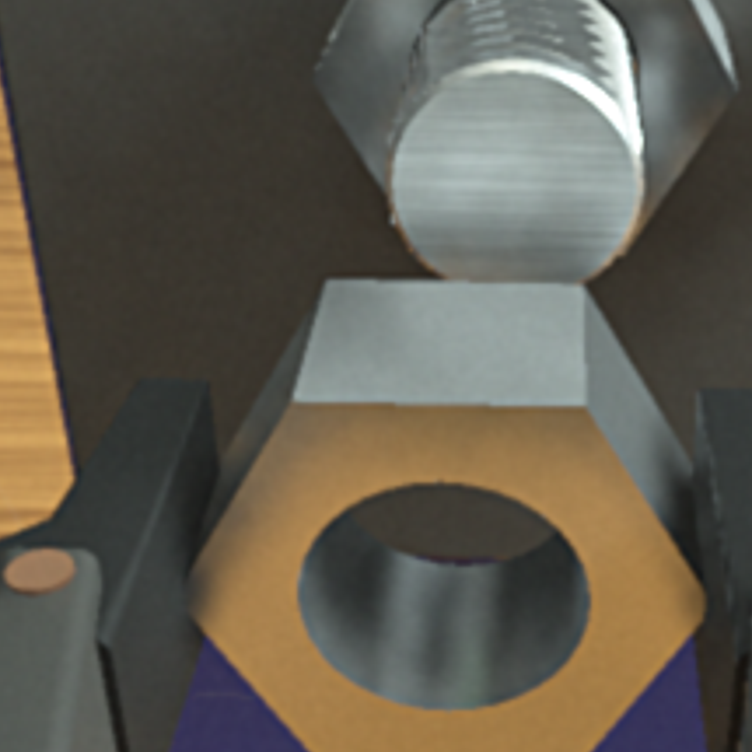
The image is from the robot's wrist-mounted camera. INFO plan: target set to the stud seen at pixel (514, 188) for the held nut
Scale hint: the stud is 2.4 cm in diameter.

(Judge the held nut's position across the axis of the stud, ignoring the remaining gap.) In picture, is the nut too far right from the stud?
No

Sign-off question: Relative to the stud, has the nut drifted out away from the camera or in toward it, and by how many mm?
Out away from the camera, 25 mm
